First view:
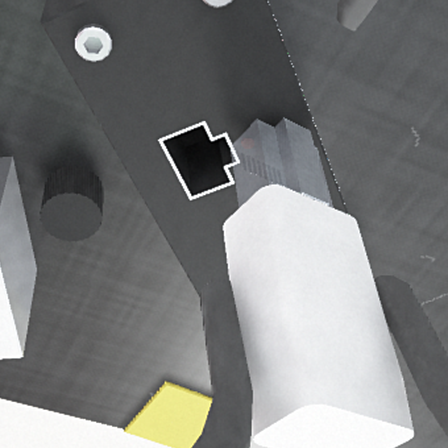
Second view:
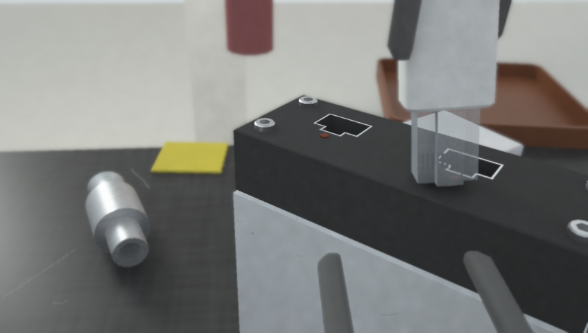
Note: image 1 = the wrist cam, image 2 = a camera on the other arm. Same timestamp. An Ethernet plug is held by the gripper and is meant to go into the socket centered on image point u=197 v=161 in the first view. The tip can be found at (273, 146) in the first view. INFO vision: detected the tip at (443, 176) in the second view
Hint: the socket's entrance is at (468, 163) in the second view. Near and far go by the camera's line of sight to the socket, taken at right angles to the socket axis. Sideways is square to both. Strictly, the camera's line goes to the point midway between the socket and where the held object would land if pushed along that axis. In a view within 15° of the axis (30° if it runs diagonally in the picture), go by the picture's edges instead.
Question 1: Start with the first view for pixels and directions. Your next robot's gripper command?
Tilt the Ethernet plug's rear end 3 degrees right and 11 degrees to the near side, pivoting on its tip. Roll it 34 degrees clockwise, as seen from its rear end. Move the Ethernet plug 11.9 mm left and 0.7 mm to the far side. Then slide it straight in.
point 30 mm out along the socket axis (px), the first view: (217, 299)
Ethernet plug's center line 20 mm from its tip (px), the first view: (295, 251)
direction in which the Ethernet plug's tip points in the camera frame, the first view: [-0.03, -0.71, 0.70]
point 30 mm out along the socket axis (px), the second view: (497, 25)
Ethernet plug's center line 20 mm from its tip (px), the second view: (445, 77)
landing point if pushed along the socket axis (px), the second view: (442, 183)
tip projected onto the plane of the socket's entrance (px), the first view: (271, 140)

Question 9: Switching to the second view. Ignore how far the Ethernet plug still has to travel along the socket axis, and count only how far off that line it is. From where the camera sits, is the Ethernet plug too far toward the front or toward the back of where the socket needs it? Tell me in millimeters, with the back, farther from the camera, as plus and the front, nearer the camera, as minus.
-11.1 mm

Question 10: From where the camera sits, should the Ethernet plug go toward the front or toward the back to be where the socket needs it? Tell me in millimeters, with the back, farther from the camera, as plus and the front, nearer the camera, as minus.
+11.1 mm
